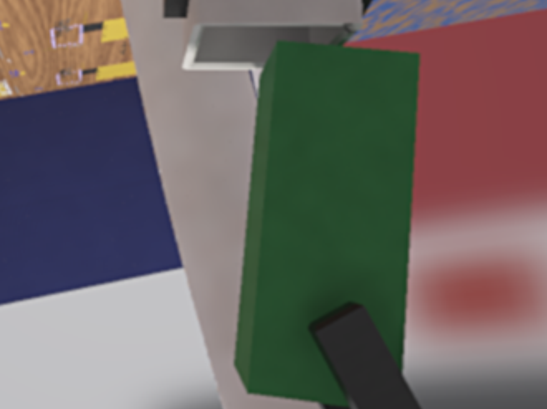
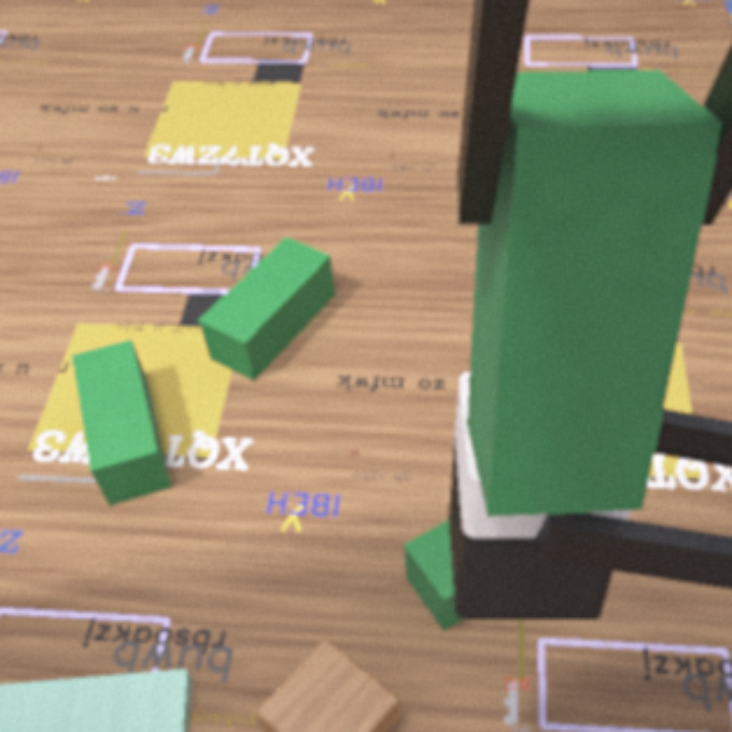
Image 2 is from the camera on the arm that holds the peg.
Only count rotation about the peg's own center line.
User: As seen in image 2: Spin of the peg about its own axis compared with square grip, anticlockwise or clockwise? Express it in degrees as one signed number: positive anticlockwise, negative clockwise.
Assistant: 5

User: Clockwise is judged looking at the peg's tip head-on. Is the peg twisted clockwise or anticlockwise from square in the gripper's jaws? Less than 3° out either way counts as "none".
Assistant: clockwise

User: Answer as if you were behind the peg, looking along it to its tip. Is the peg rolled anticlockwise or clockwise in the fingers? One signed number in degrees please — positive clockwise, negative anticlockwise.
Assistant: -5
